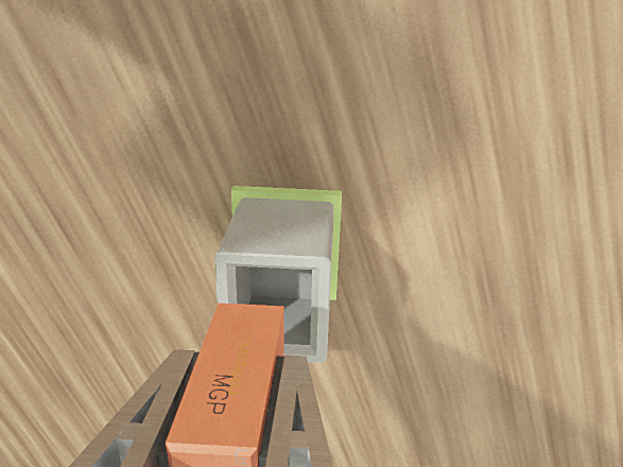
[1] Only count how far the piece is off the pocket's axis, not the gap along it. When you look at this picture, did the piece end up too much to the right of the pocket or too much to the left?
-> left
